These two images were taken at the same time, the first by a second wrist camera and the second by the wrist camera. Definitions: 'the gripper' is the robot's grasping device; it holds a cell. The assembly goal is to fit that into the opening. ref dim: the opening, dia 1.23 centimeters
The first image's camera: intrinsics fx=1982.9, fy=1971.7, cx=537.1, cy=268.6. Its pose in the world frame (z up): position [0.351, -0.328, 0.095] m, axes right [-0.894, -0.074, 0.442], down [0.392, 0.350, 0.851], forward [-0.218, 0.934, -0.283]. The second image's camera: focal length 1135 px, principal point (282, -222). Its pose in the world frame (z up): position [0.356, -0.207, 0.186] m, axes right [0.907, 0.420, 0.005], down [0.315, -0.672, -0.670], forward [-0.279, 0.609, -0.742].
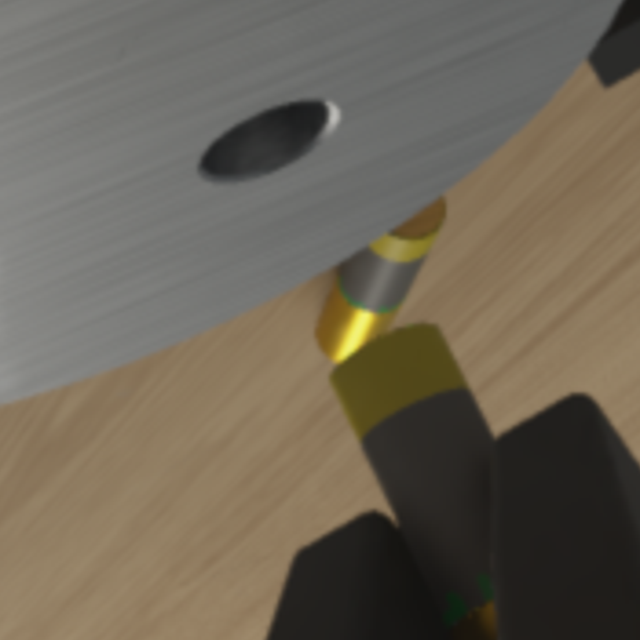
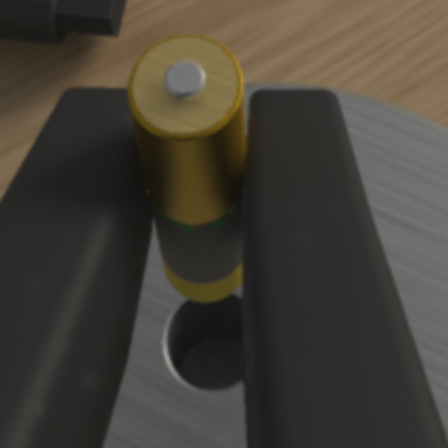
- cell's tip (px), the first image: (382, 350)
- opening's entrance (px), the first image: (268, 142)
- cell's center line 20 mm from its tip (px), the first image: (484, 558)
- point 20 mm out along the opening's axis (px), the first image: (364, 339)
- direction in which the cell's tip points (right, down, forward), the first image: [-0.44, -0.85, 0.28]
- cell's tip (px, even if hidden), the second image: (207, 257)
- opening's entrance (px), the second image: (213, 337)
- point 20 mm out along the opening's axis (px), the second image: (206, 286)
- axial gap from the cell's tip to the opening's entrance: 20.7 mm
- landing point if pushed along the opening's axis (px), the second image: (214, 312)
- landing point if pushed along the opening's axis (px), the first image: (284, 149)
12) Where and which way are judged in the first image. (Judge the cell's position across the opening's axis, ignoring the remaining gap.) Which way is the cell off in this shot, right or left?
It's off to the right.
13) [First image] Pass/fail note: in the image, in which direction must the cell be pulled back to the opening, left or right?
Left
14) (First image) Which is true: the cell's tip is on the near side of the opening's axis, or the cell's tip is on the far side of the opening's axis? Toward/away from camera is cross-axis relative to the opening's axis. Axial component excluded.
far side
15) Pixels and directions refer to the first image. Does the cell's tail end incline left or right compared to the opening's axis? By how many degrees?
0.0 degrees
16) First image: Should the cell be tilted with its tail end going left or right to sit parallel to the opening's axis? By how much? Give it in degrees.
0.0 degrees
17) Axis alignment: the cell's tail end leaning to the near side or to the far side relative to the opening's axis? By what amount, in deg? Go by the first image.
0.0 degrees
